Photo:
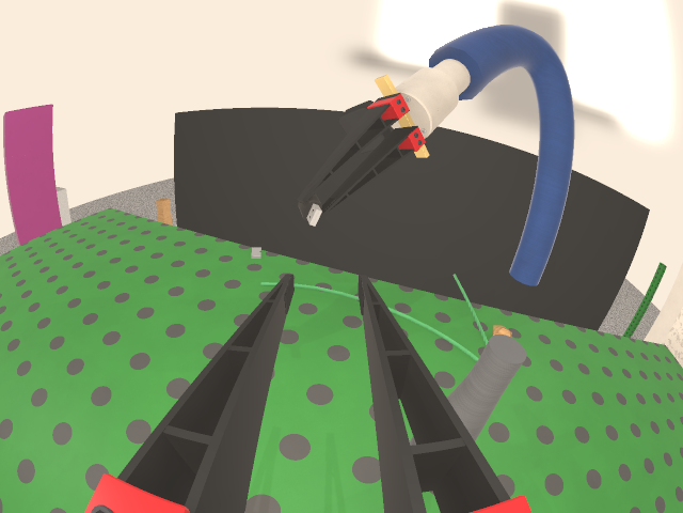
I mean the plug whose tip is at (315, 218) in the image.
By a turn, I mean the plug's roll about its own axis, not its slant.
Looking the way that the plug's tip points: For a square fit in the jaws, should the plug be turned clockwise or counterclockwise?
Counterclockwise

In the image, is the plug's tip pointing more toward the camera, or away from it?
Toward

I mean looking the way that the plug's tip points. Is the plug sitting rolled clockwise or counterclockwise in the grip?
Clockwise
